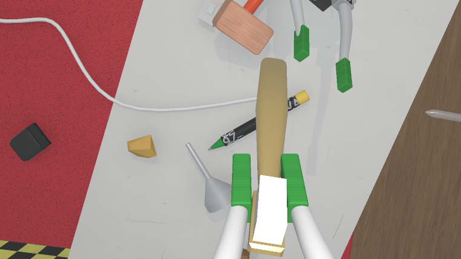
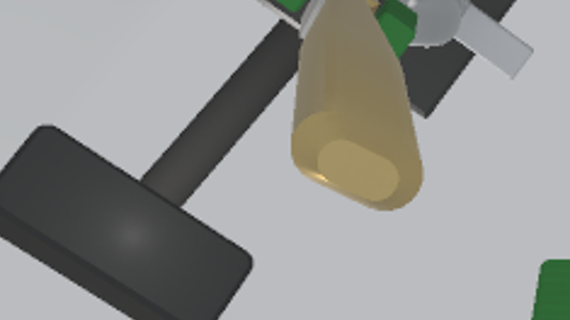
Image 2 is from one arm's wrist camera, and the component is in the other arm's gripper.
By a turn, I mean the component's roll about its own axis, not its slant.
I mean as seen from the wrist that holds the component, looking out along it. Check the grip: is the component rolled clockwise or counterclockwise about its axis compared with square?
Clockwise
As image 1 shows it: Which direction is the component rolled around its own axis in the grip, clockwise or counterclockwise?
Clockwise
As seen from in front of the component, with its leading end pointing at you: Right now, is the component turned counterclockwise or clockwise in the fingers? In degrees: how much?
8 degrees counterclockwise
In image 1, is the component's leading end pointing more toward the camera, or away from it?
Away
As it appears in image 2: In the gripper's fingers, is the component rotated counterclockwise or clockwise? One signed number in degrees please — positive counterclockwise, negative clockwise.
+8
